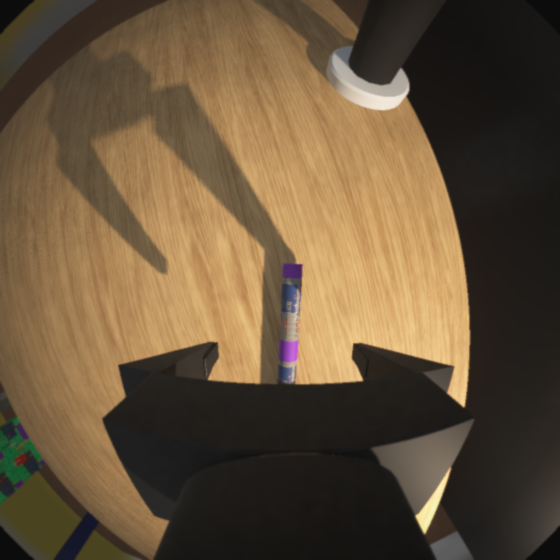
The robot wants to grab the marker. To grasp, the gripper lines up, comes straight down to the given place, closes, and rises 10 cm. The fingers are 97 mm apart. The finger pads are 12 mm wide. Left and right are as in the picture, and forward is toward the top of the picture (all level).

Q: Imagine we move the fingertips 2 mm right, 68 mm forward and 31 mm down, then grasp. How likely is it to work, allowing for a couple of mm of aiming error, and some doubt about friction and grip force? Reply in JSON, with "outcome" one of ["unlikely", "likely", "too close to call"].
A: {"outcome": "too close to call"}
